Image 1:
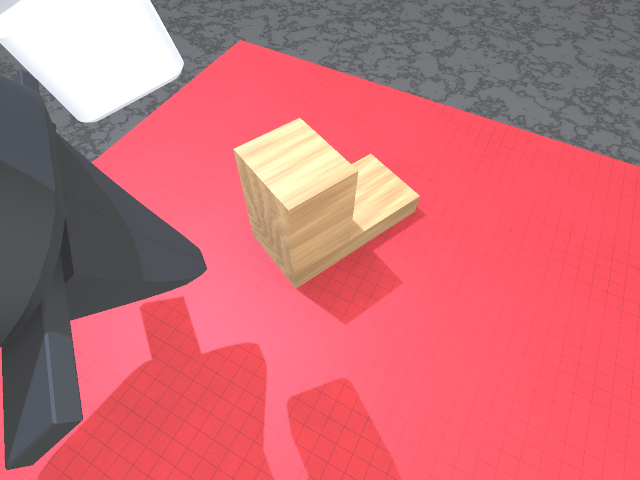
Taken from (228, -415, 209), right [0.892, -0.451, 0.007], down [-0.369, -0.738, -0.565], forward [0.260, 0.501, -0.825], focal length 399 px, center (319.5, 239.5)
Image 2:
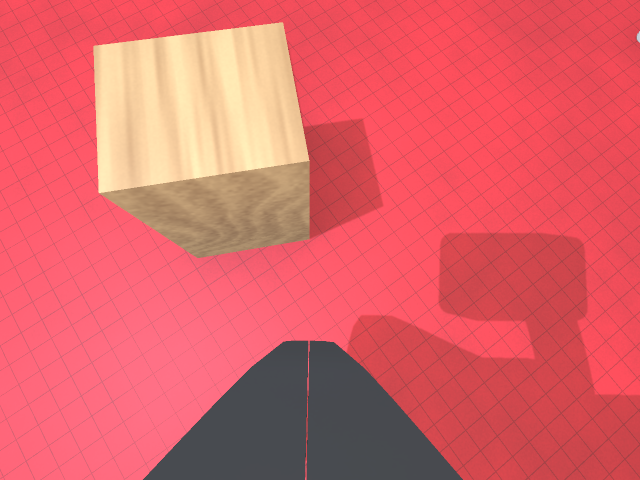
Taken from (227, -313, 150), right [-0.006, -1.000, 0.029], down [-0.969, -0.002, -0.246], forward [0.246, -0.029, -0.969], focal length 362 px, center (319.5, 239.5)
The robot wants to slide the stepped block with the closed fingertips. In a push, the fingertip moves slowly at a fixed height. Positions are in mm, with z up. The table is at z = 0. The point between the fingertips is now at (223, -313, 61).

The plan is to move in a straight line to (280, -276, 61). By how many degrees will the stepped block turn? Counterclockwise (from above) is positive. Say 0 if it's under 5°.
-16

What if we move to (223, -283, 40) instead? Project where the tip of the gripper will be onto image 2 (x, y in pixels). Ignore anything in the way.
(206, 344)

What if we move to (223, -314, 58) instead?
(312, 345)
